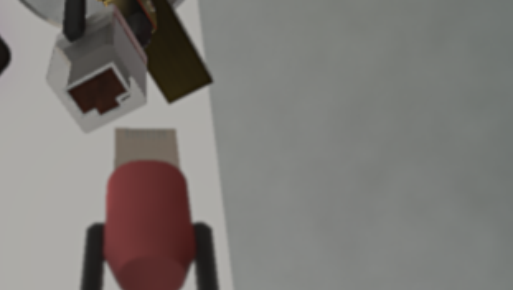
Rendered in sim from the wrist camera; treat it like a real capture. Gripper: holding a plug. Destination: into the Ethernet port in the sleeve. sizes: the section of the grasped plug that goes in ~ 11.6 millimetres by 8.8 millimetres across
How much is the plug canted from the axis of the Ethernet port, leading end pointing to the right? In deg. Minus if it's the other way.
-1
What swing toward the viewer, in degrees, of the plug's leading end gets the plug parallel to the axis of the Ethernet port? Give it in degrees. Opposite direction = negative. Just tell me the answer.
1
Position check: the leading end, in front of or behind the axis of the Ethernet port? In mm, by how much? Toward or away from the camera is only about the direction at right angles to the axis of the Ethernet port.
5 mm in front
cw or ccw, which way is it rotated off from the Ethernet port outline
cw
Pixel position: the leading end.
(144, 142)
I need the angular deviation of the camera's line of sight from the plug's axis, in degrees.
32
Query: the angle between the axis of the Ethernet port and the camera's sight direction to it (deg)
29
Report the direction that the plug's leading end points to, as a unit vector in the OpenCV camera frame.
[-0.04, -0.67, 0.74]
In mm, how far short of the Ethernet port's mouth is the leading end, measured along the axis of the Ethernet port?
29 mm
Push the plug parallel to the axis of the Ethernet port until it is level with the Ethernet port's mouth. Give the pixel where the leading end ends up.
(145, 72)
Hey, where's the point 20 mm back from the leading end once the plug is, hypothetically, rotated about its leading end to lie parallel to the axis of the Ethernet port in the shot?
(144, 207)
